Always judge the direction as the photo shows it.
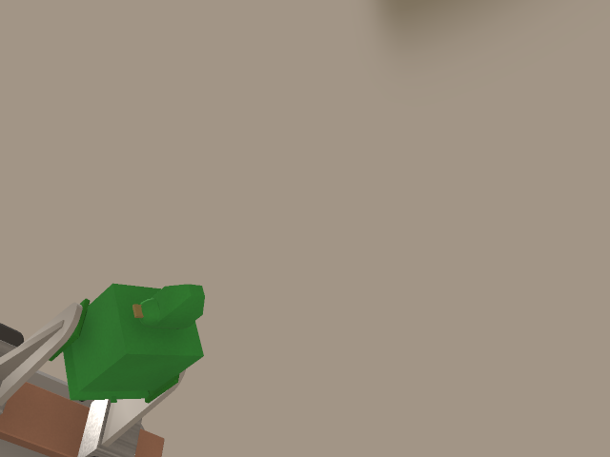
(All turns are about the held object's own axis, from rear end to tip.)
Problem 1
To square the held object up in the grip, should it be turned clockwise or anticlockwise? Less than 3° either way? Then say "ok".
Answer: clockwise
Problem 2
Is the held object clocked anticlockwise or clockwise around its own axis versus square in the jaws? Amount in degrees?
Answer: 24° anticlockwise
